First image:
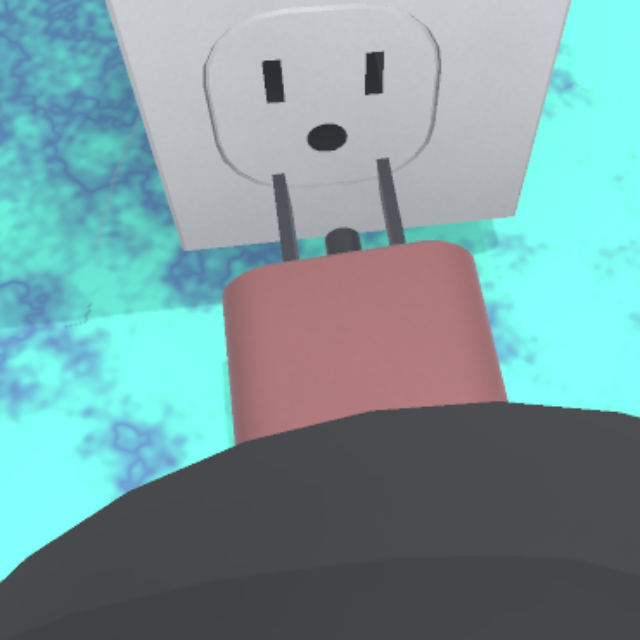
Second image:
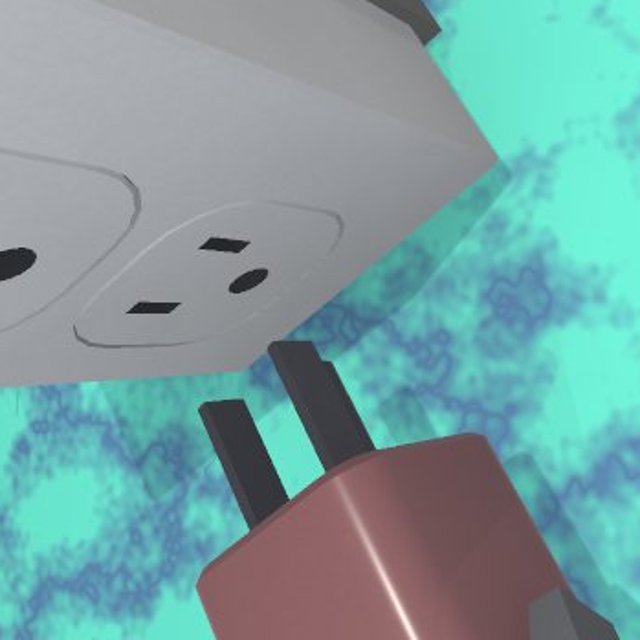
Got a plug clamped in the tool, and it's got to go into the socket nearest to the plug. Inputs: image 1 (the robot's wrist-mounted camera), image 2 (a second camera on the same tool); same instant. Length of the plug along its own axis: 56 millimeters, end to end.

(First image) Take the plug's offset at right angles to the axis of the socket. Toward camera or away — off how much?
3.9 mm away from the camera.

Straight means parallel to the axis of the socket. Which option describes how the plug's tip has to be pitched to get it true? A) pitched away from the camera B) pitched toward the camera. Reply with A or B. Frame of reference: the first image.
B

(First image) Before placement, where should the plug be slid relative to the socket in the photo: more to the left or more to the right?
It should be slid more to the right.

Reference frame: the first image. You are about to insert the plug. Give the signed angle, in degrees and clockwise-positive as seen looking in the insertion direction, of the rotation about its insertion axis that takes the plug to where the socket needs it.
+4°

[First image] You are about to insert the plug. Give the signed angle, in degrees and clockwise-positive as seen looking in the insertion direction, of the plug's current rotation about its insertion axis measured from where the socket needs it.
-4°

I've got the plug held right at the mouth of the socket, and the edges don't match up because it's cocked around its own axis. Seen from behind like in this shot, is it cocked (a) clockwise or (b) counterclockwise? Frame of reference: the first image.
b
